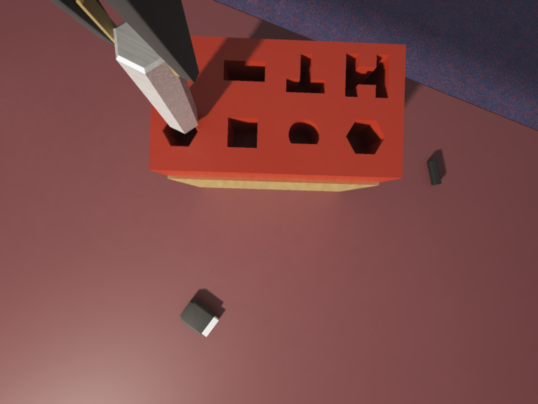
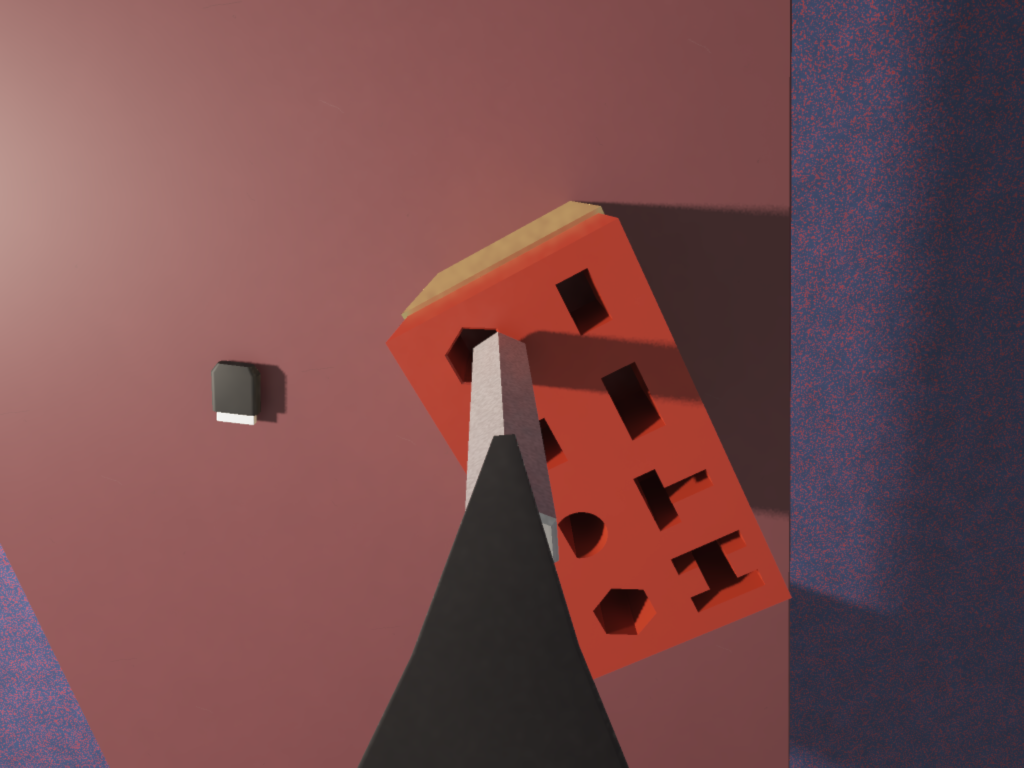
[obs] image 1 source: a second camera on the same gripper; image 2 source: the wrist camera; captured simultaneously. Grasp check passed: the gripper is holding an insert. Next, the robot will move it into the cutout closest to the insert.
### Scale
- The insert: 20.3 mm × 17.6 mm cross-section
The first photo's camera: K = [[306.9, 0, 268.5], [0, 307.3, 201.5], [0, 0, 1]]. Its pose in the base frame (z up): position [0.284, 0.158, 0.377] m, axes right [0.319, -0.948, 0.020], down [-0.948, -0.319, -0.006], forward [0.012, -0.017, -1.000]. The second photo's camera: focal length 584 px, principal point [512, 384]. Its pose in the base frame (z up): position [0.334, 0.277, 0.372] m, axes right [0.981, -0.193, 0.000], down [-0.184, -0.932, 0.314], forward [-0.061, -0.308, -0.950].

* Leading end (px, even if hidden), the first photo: [183, 118]
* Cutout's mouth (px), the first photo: [180, 130]
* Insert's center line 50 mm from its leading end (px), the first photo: [169, 91]
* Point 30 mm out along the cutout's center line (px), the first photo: [165, 117]
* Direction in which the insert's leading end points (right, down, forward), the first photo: [-0.13, -0.01, 0.99]
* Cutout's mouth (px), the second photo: [479, 356]
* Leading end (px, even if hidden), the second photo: [500, 358]
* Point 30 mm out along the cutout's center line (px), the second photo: [473, 383]
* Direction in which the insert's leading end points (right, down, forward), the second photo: [-0.04, -0.41, 0.91]
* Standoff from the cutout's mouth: 3.9 mm
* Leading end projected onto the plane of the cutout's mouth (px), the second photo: [500, 355]
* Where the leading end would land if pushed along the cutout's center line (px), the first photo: [185, 120]
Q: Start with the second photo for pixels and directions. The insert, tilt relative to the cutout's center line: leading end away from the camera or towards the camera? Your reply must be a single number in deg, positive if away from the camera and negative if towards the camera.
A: -5.7
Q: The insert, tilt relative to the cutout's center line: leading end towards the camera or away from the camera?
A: Towards
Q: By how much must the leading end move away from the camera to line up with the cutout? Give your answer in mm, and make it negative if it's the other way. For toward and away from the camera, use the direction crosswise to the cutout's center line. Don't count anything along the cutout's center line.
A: 1.6
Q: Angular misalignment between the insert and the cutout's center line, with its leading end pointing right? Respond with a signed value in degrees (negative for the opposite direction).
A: -3.2
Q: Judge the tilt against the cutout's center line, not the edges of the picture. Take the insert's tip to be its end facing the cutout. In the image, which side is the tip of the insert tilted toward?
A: Left
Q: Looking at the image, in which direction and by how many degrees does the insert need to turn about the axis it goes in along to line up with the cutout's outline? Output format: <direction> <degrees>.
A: counterclockwise 23.2
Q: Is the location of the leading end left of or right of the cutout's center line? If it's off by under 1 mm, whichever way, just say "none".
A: Right
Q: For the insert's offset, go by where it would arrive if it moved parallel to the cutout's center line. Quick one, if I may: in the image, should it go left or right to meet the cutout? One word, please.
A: left
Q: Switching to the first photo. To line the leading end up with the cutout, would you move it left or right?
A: Left
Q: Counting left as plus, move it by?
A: 3.3 mm
